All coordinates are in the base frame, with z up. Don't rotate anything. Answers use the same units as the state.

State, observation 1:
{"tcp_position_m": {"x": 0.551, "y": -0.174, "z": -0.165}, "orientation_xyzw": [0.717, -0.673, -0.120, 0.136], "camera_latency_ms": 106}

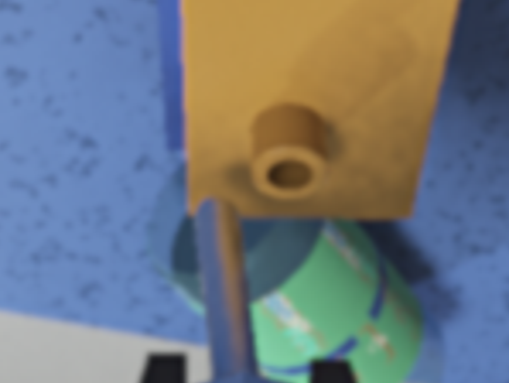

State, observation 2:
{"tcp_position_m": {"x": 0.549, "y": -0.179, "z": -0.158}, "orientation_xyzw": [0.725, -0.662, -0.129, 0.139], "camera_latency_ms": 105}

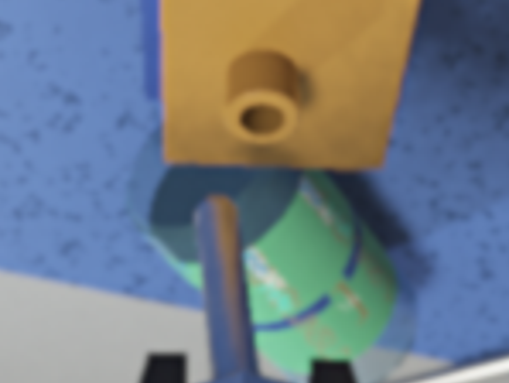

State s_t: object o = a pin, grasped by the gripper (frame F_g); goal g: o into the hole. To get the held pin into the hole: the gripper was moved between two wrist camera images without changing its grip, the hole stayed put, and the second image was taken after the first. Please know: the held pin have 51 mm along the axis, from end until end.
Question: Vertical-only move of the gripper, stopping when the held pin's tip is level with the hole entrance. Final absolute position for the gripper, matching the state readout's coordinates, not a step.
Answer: {"x": 0.549, "y": -0.179, "z": -0.166}
